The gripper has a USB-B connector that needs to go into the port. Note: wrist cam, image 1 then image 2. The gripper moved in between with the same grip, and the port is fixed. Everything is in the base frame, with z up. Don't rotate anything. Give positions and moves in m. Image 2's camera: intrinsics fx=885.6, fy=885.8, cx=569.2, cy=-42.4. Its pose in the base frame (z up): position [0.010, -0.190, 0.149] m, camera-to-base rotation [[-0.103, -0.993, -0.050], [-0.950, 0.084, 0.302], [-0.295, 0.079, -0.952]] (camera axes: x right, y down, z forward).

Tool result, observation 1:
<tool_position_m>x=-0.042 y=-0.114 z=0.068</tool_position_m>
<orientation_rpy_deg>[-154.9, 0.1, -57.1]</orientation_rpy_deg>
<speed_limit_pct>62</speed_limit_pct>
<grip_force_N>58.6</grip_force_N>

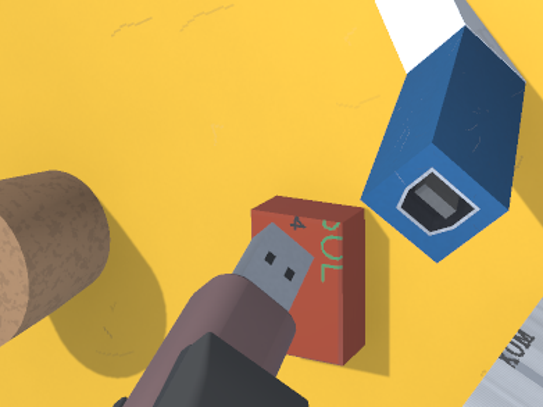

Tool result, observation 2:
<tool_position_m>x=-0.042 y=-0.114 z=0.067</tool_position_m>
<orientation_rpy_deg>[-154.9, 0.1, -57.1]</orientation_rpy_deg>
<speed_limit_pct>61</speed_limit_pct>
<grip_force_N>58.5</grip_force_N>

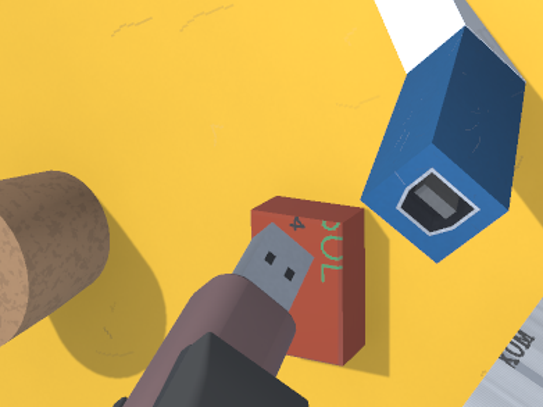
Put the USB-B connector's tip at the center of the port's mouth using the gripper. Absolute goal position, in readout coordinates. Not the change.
x=-0.038 y=-0.135 z=0.059
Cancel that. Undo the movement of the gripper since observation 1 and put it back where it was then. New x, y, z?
x=-0.042 y=-0.114 z=0.068
